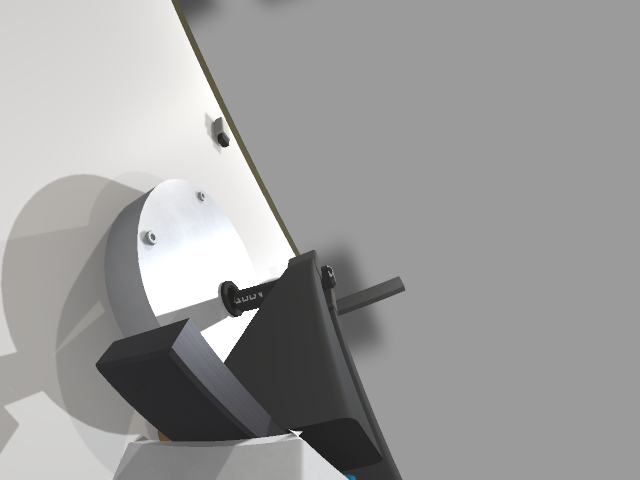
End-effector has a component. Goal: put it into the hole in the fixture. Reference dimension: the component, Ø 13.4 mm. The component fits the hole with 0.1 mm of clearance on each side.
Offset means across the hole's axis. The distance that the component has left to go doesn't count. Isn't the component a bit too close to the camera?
Yes
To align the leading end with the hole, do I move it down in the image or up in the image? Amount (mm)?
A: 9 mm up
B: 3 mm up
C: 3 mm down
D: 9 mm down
B
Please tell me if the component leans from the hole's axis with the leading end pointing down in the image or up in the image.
Up
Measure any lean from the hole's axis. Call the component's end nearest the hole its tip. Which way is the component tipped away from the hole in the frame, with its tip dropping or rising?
rising
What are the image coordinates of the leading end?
(237, 302)
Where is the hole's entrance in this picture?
(234, 297)
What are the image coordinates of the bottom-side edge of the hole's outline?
(238, 308)
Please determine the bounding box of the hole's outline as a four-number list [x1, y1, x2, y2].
[228, 287, 240, 308]
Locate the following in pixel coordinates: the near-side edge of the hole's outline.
(229, 299)
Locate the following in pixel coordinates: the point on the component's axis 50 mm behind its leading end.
(317, 280)
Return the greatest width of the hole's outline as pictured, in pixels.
22 px
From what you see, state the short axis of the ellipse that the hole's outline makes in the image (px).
10 px
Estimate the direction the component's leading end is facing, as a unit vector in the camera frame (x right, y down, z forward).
[-0.96, 0.29, 0.07]
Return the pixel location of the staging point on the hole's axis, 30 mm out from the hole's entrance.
(278, 282)
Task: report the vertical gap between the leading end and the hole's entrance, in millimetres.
2 mm
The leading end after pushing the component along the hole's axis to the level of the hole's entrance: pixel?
(234, 302)
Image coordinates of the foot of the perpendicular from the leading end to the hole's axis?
(237, 296)
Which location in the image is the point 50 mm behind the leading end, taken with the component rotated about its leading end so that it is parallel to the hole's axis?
(314, 274)
